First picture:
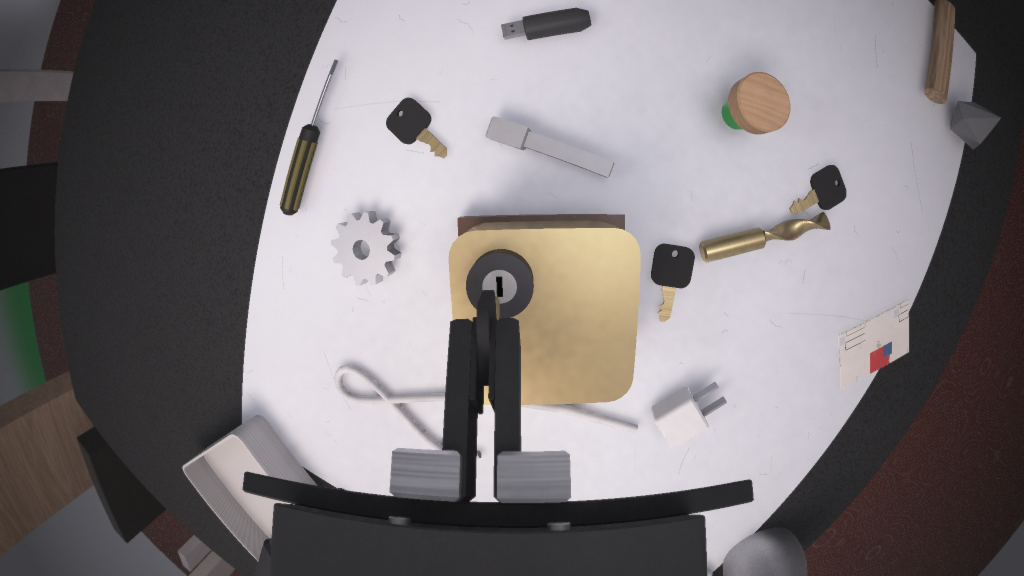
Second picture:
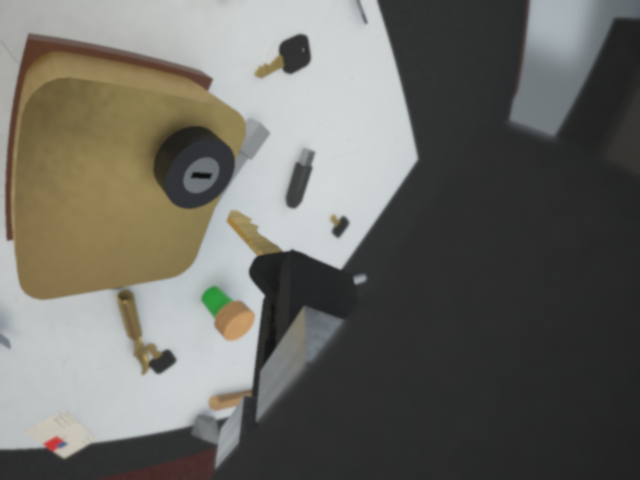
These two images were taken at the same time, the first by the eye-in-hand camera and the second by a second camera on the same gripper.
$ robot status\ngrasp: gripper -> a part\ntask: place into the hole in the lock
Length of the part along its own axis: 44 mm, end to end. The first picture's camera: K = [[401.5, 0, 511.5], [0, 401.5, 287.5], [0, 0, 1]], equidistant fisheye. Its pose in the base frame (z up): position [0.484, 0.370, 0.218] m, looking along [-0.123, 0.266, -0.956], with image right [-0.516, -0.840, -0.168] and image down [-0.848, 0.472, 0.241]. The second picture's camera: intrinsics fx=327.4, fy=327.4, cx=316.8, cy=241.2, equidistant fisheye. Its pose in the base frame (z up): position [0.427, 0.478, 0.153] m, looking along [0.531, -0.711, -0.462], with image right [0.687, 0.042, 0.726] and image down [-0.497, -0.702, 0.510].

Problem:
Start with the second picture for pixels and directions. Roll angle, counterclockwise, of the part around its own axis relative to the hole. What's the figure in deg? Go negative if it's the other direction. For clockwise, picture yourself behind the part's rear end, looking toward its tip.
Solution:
0
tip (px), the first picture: (496, 303)
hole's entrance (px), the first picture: (499, 286)
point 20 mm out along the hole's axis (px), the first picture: (495, 300)
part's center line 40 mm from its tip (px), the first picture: (485, 347)
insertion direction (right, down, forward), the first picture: [0.04, -0.24, 0.97]
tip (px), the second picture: (232, 212)
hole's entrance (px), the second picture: (201, 175)
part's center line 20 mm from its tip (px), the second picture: (272, 255)
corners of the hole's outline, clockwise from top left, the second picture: (192, 171), (212, 173), (210, 179), (190, 178)
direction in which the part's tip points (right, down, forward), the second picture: [-0.67, -0.62, 0.42]
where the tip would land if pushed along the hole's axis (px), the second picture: (199, 176)
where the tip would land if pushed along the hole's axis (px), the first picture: (500, 288)
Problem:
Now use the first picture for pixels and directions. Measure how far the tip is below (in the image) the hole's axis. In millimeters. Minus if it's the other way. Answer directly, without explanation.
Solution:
0.7
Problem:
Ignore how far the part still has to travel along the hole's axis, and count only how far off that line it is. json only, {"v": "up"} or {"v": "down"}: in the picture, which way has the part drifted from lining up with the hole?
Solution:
{"v": "down"}
